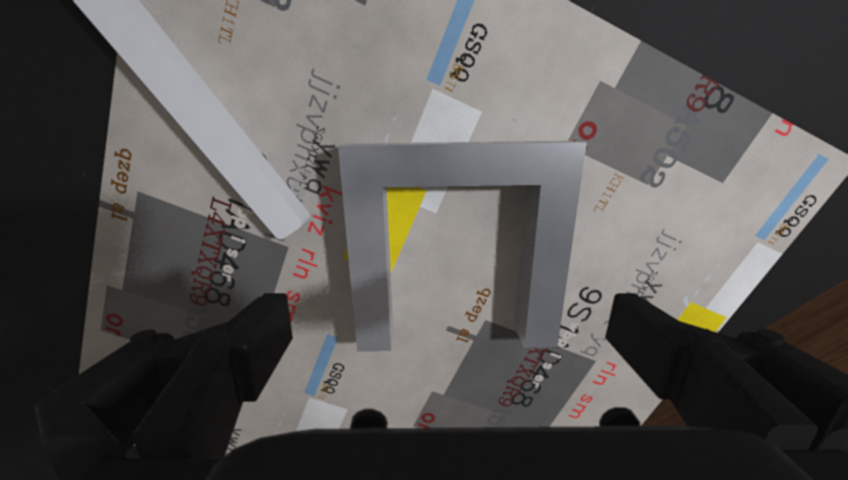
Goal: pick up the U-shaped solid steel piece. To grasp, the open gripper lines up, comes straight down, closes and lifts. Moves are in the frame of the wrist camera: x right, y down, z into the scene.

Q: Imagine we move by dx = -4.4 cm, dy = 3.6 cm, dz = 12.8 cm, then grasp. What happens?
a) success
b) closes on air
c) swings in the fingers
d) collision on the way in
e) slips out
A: c
